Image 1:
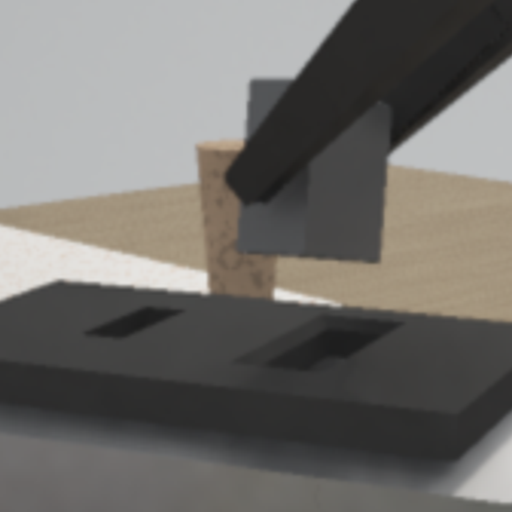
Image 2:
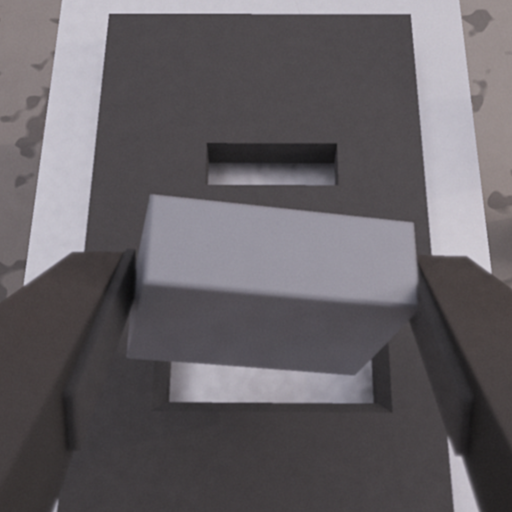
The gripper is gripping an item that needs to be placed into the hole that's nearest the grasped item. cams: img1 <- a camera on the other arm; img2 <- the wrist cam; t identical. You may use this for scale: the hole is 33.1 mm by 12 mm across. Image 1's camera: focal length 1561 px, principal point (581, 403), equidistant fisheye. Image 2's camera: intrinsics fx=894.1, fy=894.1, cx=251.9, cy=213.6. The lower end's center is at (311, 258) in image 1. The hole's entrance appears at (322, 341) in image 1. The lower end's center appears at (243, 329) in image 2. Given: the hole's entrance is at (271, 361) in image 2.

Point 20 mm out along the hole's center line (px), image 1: (323, 221)
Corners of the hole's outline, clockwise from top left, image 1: (246, 360), (327, 317), (391, 323), (315, 368)
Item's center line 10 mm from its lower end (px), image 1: (316, 196)
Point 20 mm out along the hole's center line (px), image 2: (272, 317)
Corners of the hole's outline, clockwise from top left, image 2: (168, 324), (374, 325), (378, 399), (164, 398)
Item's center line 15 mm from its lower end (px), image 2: (265, 289)
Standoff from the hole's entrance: 14.5 mm
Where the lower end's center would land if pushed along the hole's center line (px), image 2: (245, 360)
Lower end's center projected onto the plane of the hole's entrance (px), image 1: (311, 346)
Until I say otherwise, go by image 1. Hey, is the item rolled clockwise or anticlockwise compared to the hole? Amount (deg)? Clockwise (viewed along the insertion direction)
0°
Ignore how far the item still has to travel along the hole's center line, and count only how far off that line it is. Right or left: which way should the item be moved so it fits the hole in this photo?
right
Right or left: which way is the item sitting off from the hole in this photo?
left
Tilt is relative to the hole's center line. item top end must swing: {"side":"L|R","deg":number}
{"side":"L","deg":4}
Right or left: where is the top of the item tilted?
right
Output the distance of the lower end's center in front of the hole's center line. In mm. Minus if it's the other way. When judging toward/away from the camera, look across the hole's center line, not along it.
3.7
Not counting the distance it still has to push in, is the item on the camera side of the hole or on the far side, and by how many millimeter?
On the camera side, 3.7 mm.
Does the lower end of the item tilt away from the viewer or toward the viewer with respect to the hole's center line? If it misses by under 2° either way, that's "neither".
Toward
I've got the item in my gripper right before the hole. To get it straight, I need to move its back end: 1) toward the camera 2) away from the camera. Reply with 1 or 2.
1
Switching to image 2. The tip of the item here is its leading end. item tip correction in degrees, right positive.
12
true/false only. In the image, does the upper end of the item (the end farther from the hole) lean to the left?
false
